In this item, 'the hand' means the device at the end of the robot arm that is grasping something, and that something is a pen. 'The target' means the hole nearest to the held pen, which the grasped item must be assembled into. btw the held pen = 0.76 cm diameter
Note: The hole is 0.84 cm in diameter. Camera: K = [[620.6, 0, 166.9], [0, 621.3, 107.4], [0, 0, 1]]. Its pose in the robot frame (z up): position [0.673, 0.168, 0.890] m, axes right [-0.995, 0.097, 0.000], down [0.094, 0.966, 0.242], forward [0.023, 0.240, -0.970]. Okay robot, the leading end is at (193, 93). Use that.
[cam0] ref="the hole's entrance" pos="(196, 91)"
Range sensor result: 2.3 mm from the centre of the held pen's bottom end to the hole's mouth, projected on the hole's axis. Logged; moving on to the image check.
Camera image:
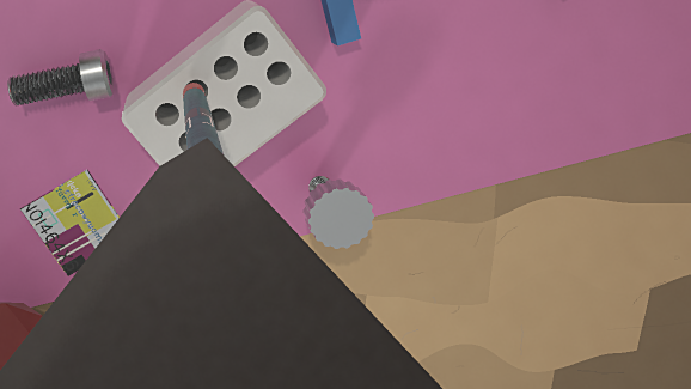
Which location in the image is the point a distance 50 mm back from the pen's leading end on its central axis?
(199, 122)

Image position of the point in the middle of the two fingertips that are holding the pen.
(214, 199)

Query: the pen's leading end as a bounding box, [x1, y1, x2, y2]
[185, 85, 201, 101]

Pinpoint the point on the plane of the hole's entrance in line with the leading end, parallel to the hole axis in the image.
(193, 91)

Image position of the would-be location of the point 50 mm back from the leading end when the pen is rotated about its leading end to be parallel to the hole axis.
(201, 133)

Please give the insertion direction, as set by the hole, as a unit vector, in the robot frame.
[0.00, 0.00, -1.00]

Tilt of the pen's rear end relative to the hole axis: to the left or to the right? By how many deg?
Left, 1°

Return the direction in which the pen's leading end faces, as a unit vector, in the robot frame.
[-0.01, 0.06, -1.00]

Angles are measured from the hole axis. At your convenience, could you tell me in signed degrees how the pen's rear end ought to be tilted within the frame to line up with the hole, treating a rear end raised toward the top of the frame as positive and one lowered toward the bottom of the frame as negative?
-4°
